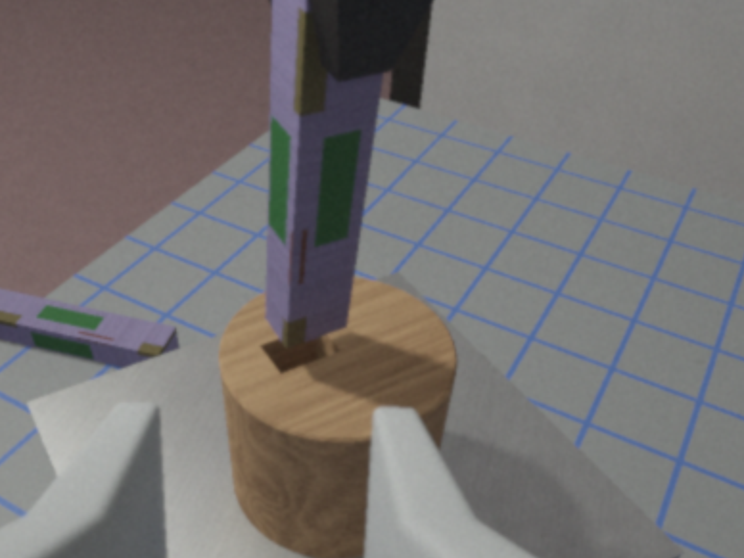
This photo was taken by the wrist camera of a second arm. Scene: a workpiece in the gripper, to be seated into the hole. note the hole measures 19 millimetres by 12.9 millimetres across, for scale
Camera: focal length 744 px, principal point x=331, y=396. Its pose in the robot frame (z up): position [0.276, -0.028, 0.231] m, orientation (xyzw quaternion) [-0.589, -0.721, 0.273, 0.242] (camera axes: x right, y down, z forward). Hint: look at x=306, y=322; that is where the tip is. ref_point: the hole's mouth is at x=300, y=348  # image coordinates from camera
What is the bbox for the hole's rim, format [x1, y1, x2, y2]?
[259, 324, 340, 374]
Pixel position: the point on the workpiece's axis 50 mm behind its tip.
x=319, y=162
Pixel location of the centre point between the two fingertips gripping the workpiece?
x=331, y=49
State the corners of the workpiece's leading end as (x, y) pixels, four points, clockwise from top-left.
x=265, y=317, x=324, y=298, x=347, y=327, x=286, y=348
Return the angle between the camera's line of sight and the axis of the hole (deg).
47 degrees
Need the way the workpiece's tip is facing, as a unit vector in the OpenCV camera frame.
[-0.09, 0.63, 0.77]
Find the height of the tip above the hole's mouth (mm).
8.9 mm
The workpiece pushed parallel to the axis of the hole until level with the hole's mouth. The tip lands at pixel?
x=306, y=346
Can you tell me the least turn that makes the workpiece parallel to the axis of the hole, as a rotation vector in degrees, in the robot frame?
[4, -3, 0]
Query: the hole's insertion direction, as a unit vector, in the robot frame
[0.00, 0.00, -1.00]
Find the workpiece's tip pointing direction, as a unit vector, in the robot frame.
[-0.05, -0.07, -1.00]
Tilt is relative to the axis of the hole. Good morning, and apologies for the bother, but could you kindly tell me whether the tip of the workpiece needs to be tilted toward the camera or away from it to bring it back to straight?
Toward
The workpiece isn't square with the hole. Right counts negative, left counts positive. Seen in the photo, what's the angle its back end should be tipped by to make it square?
3°
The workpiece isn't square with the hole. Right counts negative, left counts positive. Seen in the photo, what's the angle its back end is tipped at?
-3°
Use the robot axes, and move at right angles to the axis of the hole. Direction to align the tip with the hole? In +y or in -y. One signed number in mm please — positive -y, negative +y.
1.5
